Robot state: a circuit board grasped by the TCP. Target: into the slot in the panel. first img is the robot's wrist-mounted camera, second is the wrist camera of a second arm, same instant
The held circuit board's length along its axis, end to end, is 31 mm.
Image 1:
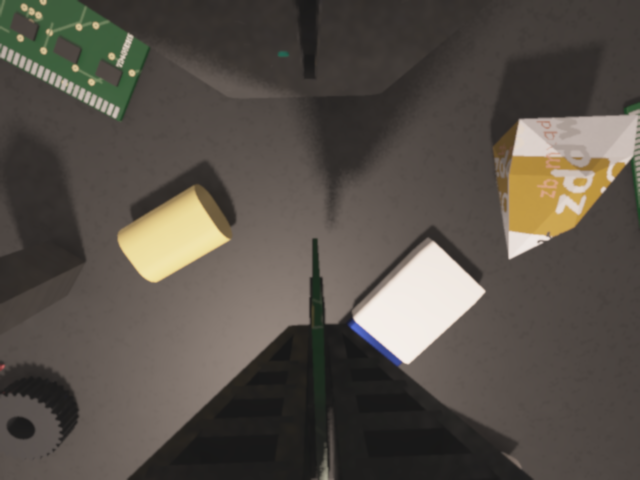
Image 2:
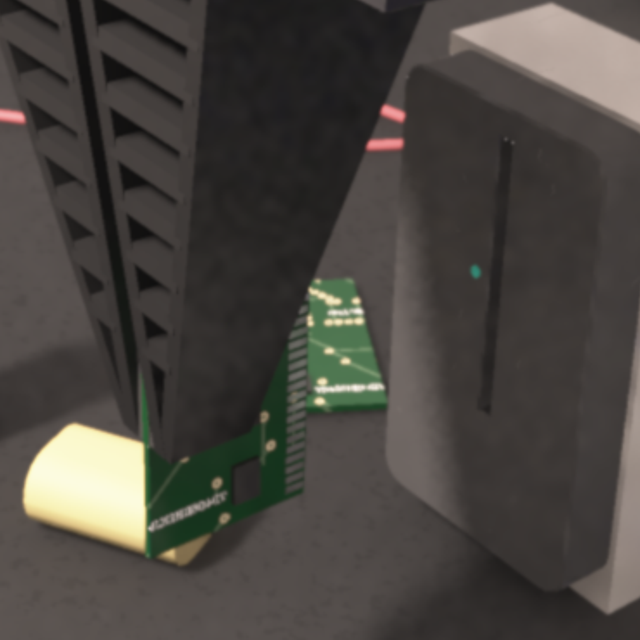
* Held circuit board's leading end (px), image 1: (315, 267)
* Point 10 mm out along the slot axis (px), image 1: (310, 111)
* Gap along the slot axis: 40.8 mm
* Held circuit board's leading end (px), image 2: (305, 356)
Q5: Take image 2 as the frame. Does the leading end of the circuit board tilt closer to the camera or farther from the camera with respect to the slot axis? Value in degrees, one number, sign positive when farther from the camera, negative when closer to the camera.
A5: 0
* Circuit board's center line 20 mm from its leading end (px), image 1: (318, 352)
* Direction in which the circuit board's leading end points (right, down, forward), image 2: [0.78, -0.27, 0.56]
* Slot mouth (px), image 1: (309, 52)
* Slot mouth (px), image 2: (494, 282)
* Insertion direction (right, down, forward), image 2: [0.78, -0.27, 0.56]
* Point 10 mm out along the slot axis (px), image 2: (450, 298)
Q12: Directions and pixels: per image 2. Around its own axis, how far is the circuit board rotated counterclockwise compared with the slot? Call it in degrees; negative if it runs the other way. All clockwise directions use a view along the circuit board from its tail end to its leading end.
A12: 0
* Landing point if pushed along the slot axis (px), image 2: (494, 283)
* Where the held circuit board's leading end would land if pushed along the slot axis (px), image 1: (309, 52)
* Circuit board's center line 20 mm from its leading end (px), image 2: (202, 395)
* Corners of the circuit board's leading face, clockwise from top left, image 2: (306, 212), (312, 216), (304, 489), (299, 484)
